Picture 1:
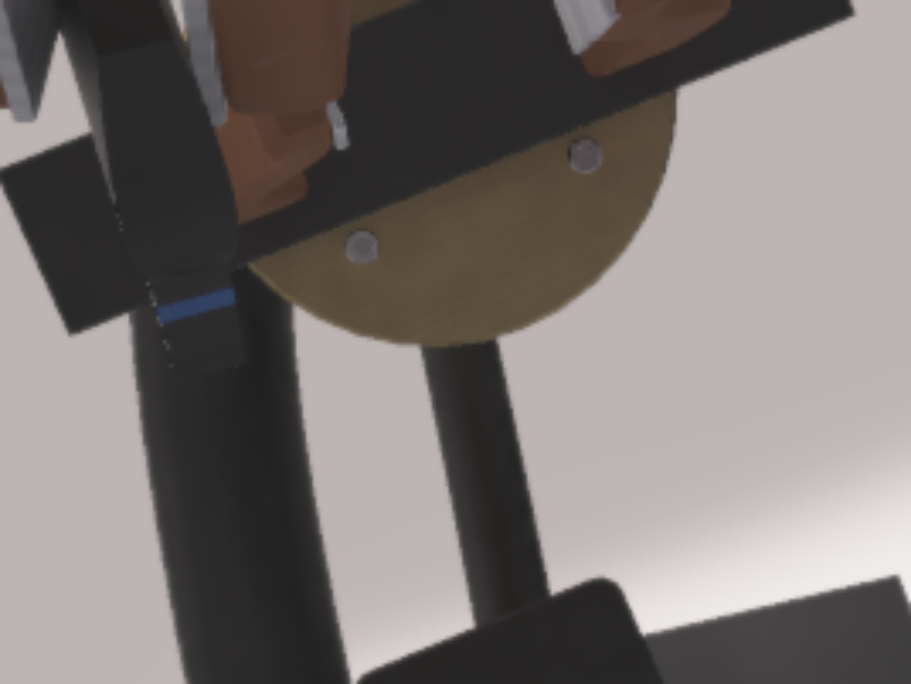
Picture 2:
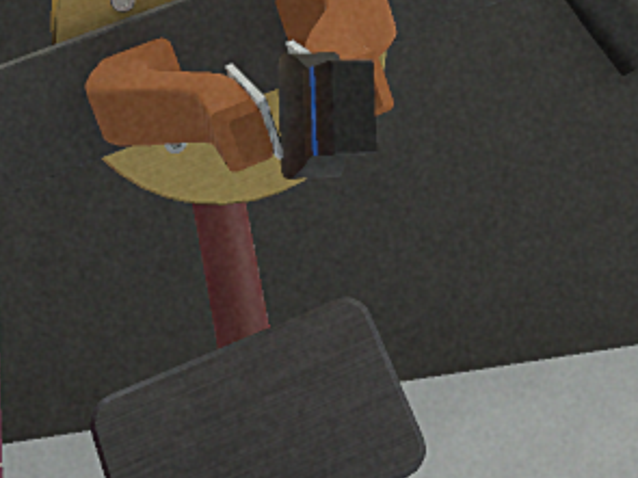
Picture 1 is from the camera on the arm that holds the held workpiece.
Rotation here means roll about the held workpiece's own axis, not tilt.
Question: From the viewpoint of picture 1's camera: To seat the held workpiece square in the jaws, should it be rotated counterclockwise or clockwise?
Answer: Clockwise

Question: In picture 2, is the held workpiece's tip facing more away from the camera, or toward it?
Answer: Toward

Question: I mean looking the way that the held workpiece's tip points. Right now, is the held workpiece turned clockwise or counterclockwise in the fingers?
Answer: Counterclockwise

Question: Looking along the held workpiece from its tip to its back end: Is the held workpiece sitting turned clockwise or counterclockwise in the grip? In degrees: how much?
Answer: 20 degrees clockwise

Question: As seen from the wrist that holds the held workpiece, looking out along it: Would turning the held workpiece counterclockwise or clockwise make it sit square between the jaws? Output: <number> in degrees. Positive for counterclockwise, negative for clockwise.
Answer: -20
